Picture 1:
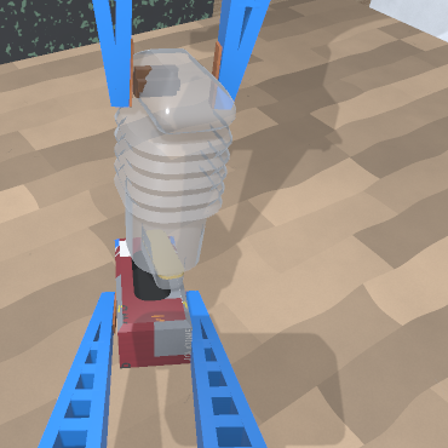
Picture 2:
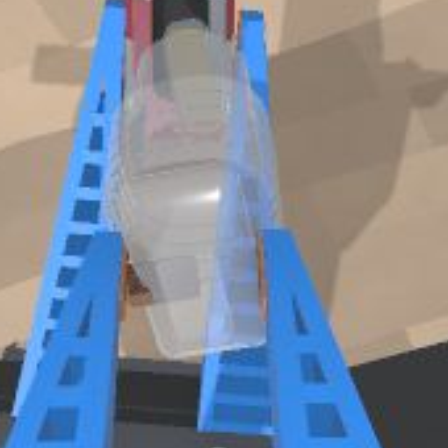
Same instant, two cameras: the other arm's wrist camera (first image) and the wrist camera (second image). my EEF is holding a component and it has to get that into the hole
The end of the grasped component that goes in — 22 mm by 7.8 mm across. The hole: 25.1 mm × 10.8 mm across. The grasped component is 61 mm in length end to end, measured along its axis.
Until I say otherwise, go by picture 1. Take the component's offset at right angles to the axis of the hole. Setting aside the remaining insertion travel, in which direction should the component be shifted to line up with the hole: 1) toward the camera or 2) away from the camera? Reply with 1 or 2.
2
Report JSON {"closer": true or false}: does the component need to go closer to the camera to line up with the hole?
{"closer": false}
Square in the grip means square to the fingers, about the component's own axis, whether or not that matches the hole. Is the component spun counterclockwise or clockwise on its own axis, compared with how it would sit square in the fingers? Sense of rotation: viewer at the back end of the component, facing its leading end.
counterclockwise
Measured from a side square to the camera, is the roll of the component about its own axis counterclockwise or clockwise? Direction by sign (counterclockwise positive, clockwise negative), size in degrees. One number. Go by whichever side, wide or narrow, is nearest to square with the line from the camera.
20
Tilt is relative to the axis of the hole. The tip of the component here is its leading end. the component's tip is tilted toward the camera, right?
no
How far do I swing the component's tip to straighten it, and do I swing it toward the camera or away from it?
3°, toward the camera
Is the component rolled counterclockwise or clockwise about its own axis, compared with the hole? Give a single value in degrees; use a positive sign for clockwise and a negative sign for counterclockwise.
-12
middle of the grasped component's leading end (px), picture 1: (160, 265)
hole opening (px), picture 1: (150, 273)
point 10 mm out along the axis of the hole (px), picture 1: (149, 247)
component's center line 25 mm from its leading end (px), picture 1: (166, 195)
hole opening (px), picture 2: (180, 45)
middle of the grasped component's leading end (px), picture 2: (195, 68)
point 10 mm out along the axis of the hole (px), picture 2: (177, 71)
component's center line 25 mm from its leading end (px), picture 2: (195, 147)
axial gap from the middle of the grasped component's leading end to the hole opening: 4.6 mm
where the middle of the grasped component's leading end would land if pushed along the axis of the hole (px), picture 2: (196, 56)
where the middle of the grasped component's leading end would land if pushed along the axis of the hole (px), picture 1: (160, 277)
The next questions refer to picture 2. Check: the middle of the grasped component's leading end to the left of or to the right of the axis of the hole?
right
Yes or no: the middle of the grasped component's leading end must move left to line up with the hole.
yes
